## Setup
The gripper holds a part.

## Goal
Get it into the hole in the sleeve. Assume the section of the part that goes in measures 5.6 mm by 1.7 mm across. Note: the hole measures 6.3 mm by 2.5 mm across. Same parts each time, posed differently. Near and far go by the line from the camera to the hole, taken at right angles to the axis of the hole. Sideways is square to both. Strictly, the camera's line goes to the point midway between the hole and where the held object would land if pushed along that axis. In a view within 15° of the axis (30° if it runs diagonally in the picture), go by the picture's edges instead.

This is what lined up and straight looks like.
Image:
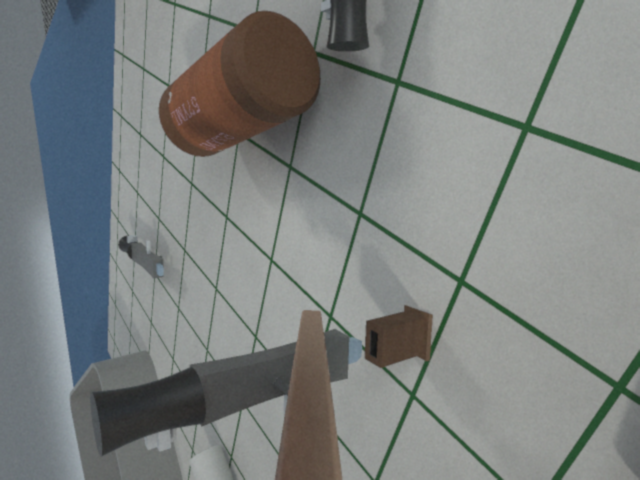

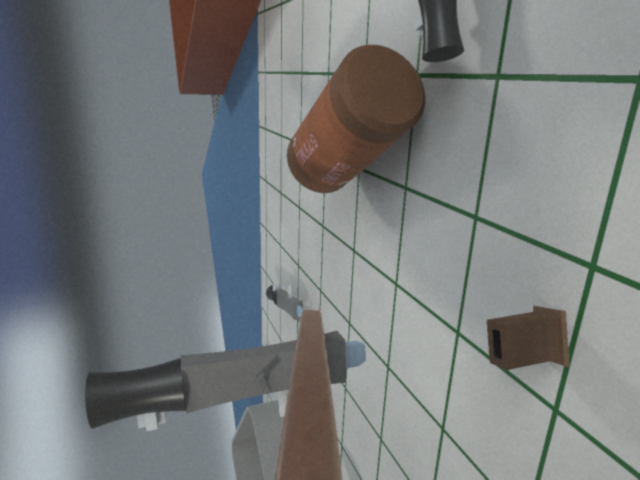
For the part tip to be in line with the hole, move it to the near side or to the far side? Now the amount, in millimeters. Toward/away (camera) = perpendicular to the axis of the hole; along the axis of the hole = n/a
10.1 mm to the near side
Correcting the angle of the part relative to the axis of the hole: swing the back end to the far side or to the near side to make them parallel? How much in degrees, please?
0 degrees
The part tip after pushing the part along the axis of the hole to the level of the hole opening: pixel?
[468, 333]
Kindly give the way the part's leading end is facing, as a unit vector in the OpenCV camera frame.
[0.95, -0.10, 0.28]
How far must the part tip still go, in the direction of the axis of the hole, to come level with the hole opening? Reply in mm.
27.2 mm

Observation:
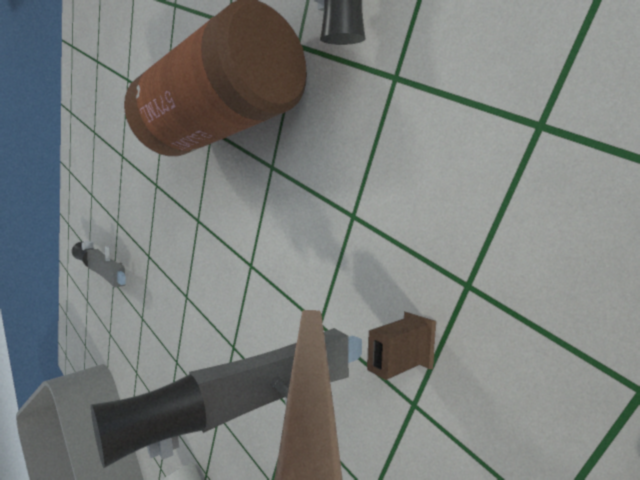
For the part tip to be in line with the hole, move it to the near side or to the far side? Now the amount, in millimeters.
4.1 mm to the near side
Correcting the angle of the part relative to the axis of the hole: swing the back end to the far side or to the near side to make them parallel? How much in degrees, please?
7 degrees to the near side
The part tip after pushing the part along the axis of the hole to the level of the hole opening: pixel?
[361, 345]
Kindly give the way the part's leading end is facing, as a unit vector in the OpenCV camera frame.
[0.83, -0.15, 0.54]
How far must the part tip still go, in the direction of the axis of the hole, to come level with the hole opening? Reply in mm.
0.3 mm

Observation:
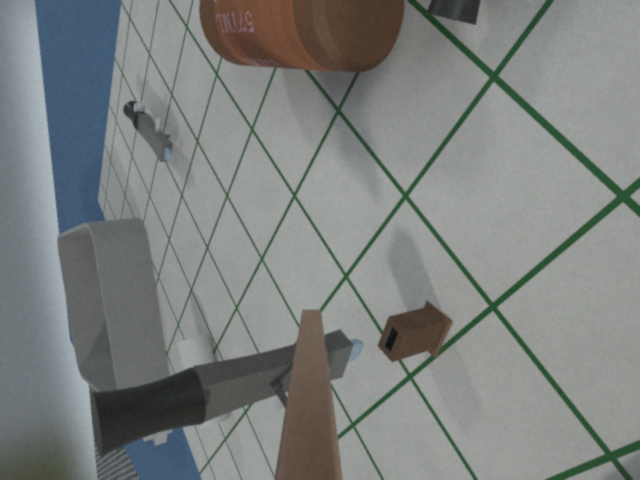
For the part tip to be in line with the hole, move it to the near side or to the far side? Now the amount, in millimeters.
0.1 mm to the far side
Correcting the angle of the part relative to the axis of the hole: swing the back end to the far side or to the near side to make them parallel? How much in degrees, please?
0 degrees
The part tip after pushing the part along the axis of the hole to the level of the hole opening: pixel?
[391, 339]
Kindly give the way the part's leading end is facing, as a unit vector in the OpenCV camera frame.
[0.82, -0.10, 0.56]
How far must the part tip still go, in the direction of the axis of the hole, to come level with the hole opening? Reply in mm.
9.8 mm

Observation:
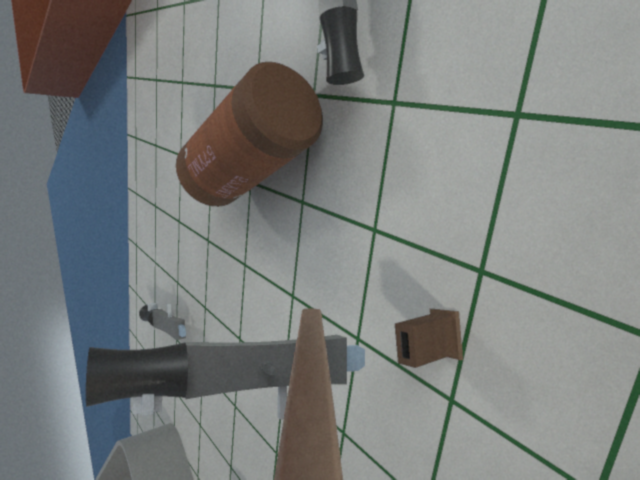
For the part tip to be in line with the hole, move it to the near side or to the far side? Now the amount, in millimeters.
1.2 mm to the near side
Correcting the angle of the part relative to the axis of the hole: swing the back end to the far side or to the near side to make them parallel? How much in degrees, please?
8 degrees to the near side
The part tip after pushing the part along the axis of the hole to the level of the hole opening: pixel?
[401, 345]
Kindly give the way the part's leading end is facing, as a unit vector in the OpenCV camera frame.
[0.92, 0.03, 0.38]
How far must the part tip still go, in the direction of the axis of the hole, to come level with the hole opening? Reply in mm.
12.0 mm

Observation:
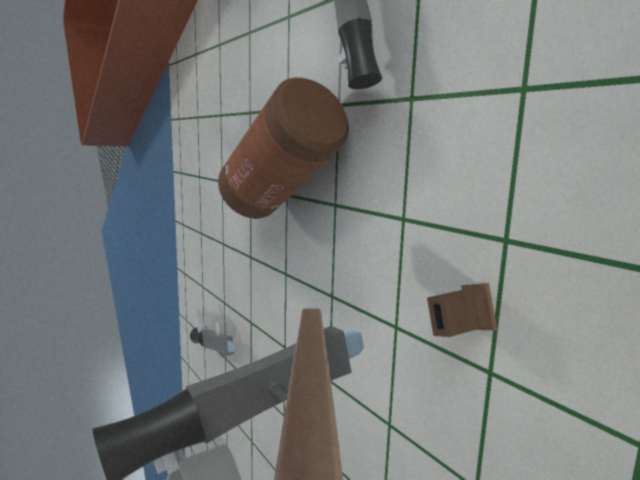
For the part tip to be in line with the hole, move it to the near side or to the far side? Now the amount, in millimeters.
1.7 mm to the near side
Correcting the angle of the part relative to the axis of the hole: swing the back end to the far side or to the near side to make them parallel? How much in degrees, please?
4 degrees to the near side
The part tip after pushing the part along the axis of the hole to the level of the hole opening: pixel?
[434, 320]
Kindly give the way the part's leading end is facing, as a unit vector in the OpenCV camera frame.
[0.85, -0.27, 0.46]
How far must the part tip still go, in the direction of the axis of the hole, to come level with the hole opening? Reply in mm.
22.9 mm

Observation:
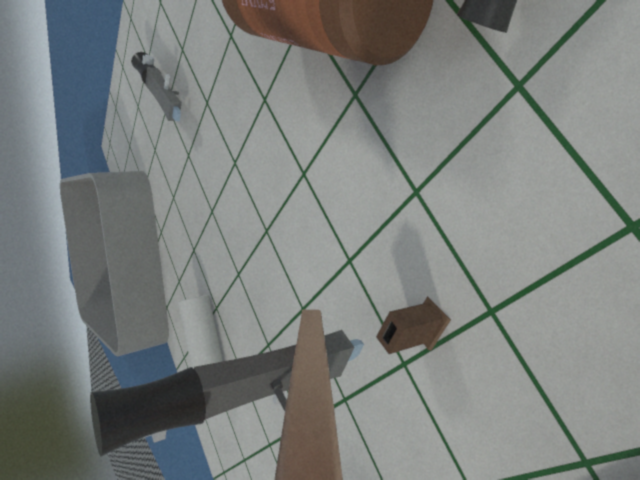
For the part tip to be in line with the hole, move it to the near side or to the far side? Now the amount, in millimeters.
3.1 mm to the far side
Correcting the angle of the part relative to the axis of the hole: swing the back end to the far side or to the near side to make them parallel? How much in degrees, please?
0 degrees
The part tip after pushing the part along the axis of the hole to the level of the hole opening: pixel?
[399, 337]
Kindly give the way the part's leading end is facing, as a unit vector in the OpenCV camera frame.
[0.82, -0.10, 0.56]
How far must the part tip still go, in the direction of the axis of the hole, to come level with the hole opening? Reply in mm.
12.3 mm

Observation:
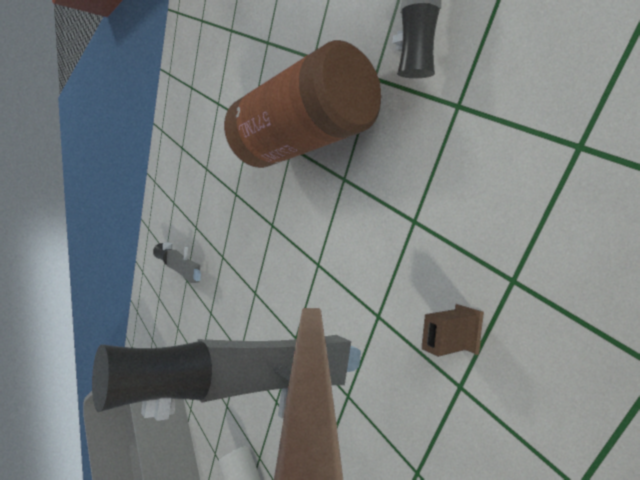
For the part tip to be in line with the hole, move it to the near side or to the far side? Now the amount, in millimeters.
0.9 mm to the near side
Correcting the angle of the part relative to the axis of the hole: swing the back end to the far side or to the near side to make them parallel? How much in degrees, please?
5 degrees to the far side
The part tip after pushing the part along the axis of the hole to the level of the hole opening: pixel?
[431, 342]
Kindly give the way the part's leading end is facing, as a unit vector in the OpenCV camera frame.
[0.79, 0.09, 0.61]
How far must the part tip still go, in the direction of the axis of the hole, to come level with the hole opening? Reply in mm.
25.1 mm
